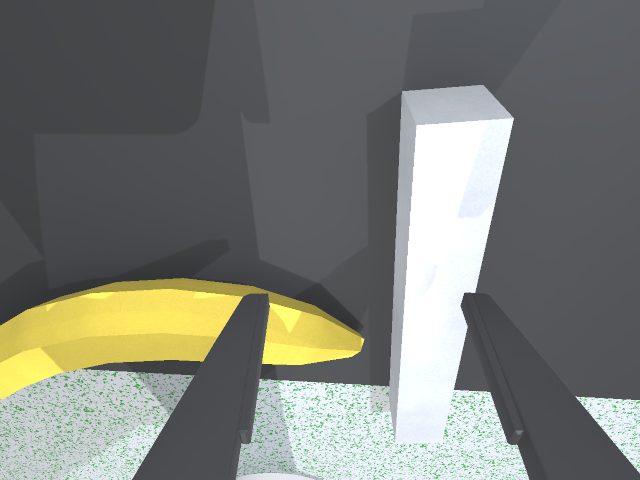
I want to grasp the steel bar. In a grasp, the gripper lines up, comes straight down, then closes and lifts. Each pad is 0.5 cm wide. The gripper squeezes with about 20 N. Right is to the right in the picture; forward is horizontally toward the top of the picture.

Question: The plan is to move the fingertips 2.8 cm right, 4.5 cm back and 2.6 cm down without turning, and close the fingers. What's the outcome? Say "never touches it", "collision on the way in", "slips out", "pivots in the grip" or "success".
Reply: success

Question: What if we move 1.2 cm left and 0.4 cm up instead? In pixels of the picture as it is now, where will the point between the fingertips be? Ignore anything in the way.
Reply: (320, 310)
